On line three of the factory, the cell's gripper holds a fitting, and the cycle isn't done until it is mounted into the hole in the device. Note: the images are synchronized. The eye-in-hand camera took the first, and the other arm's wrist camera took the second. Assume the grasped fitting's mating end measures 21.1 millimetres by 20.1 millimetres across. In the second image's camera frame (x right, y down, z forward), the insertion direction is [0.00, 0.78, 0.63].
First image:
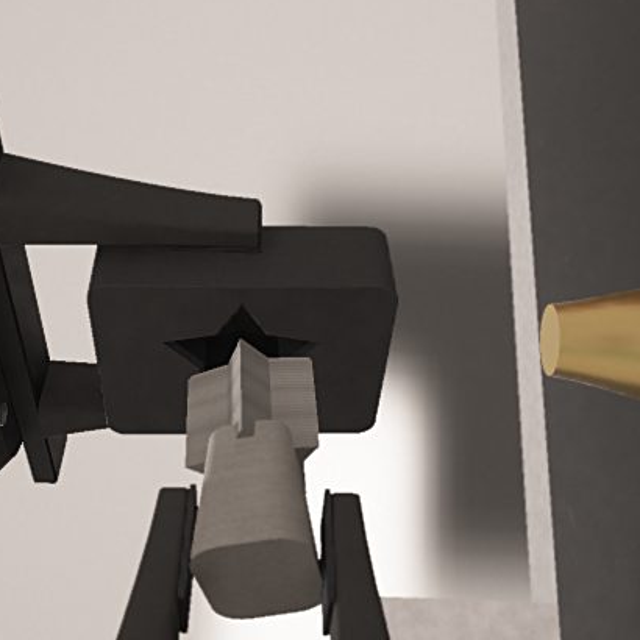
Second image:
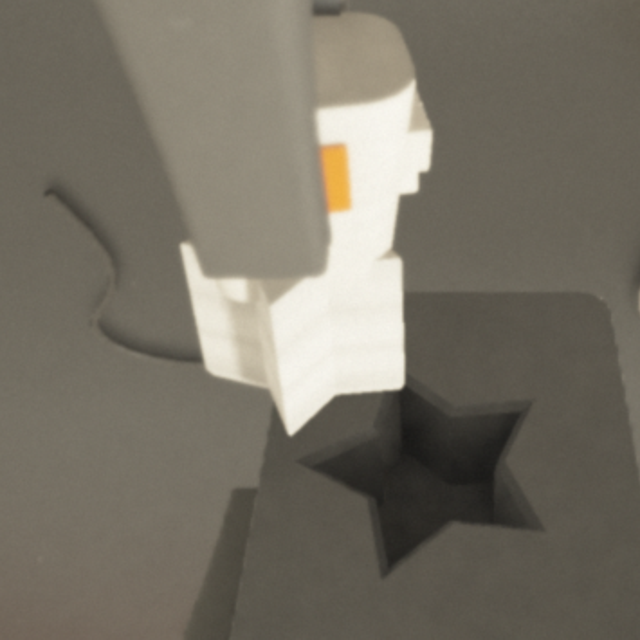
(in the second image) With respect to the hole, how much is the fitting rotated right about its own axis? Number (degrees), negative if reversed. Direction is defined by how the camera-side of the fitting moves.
13
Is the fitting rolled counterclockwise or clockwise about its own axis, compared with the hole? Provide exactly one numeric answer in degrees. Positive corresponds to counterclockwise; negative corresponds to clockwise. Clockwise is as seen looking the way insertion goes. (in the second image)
13
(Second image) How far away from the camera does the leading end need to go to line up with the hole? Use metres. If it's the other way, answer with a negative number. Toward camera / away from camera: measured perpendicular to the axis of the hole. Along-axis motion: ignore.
-0.0035
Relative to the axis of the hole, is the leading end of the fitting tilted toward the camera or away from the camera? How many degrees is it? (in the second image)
toward, 1 deg
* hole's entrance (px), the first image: [242, 359]
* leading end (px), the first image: [253, 378]
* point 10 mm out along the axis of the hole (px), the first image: [241, 400]
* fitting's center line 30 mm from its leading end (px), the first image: [259, 539]
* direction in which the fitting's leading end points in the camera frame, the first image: [-0.07, -0.68, 0.73]
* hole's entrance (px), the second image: [430, 461]
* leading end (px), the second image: [312, 358]
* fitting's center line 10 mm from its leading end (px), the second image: [304, 290]
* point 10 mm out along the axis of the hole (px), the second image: [429, 405]
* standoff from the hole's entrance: 0.0154 m
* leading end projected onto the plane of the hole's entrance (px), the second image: [323, 447]
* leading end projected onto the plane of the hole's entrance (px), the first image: [253, 314]
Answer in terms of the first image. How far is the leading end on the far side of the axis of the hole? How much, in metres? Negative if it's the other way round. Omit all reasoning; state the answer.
-0.0127
